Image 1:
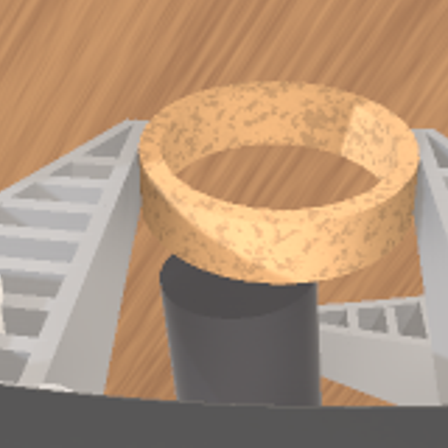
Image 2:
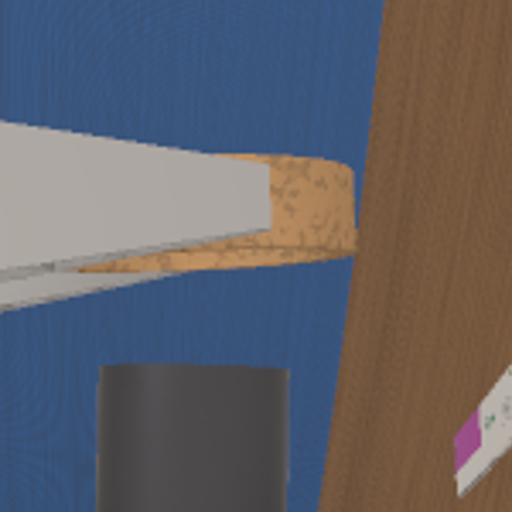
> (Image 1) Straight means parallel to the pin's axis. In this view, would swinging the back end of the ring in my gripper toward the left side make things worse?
No
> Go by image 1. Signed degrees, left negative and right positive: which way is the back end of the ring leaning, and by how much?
+4°
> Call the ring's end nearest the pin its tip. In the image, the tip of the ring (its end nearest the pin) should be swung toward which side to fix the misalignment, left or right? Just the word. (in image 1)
right
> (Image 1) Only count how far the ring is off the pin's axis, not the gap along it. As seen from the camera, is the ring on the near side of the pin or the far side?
near
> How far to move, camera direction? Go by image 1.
0.7 mm away from the camera.
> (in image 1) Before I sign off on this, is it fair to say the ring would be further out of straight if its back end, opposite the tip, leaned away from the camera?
No
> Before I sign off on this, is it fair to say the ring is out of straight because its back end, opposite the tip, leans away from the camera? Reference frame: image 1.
No
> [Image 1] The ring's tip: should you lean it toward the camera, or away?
toward
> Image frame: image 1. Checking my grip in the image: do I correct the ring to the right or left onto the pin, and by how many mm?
Left, 6.8 mm
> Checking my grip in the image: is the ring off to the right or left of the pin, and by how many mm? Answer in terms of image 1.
Right, 6.8 mm
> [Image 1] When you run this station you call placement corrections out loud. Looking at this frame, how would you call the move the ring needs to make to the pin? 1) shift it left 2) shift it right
1
